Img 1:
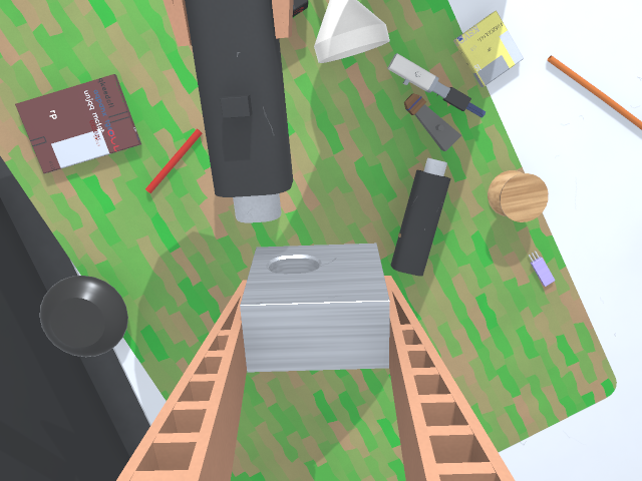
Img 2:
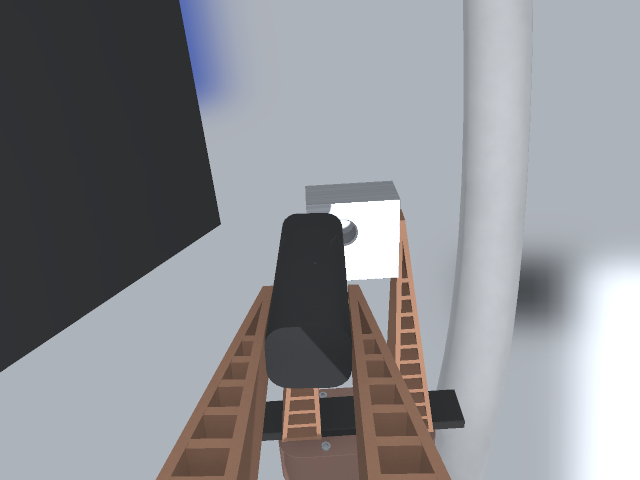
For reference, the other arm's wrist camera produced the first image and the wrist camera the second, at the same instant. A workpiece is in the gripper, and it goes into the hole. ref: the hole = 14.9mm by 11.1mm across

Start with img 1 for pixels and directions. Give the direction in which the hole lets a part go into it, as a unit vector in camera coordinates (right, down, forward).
[0.04, 0.92, 0.39]

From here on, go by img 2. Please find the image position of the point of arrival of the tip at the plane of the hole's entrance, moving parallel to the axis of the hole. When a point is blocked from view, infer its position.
[312, 213]

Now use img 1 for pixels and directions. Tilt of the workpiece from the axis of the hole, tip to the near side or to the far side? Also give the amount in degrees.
1° to the near side

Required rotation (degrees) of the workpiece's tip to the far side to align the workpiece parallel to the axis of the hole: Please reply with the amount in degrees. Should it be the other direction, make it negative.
1

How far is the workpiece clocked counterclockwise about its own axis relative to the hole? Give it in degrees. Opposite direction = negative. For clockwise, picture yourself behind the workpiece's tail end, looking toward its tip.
-2

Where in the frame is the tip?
[258, 217]

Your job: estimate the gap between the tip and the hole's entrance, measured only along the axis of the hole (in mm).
11.5

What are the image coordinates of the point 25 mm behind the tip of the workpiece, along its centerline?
[248, 134]

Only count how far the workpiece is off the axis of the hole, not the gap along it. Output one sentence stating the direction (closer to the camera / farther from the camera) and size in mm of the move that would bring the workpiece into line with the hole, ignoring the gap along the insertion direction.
Move it 10.6 mm closer to the camera.

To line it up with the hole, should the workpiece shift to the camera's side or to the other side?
the camera's side

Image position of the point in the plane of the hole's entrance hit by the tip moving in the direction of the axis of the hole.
[261, 251]

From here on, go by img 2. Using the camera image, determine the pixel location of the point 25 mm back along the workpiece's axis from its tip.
[311, 257]

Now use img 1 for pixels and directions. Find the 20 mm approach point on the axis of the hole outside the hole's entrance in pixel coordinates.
[289, 199]

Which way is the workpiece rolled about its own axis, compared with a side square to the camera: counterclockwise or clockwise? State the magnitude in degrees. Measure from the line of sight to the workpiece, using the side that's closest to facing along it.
10° clockwise

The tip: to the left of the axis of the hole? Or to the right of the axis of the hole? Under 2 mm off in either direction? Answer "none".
left

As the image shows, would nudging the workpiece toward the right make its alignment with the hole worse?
No

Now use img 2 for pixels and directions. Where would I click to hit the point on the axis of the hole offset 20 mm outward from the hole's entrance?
[342, 257]

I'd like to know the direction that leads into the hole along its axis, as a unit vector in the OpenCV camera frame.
[-0.04, -0.46, 0.89]

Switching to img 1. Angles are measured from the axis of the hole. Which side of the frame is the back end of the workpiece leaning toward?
Left

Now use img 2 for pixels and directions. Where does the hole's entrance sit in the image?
[338, 233]

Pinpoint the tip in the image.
[312, 226]

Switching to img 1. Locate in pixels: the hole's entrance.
[294, 264]

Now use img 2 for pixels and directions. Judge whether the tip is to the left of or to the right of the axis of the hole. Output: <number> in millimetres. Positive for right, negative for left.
-9.9

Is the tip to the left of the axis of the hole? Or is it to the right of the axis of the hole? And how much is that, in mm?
9.9 mm left

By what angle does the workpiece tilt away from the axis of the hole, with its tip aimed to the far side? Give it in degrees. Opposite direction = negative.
1

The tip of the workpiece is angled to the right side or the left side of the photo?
It is angled to the right side.

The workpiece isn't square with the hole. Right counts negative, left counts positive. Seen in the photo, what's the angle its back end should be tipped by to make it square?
-2°
